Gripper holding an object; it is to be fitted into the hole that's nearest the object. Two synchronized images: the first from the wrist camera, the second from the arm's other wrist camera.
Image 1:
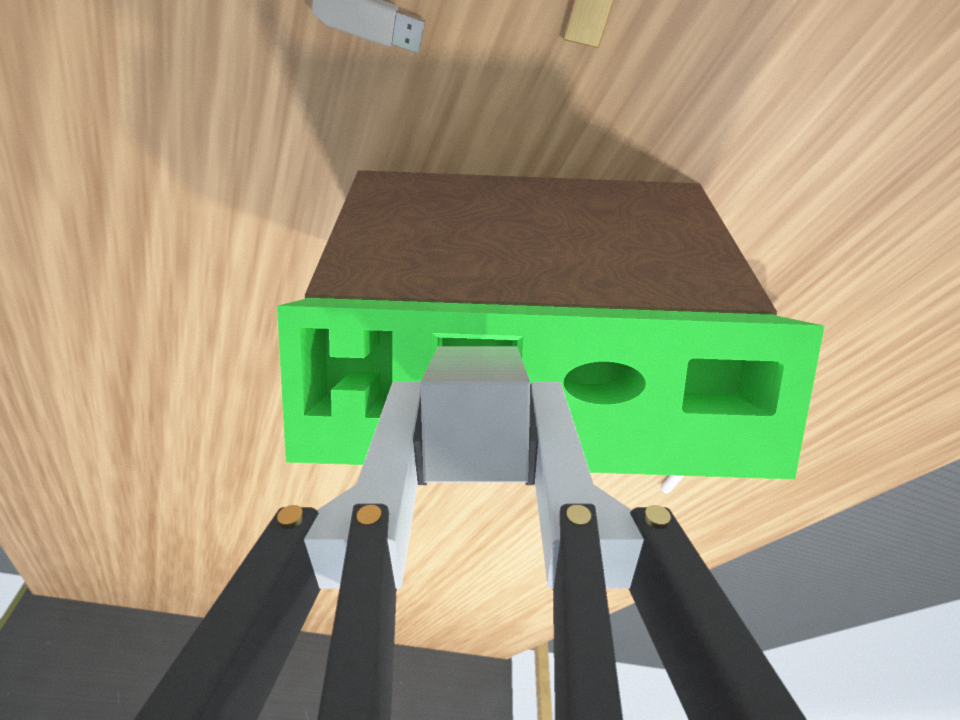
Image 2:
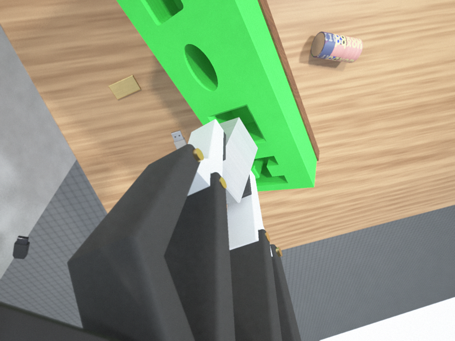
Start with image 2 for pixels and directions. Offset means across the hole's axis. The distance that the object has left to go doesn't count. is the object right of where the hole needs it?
no
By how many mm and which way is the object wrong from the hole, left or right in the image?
0.6 mm left
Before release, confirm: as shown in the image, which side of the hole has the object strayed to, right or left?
Left
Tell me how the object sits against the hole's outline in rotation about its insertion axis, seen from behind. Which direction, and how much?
Counterclockwise, 2 degrees
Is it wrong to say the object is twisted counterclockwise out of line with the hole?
No
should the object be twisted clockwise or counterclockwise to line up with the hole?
clockwise
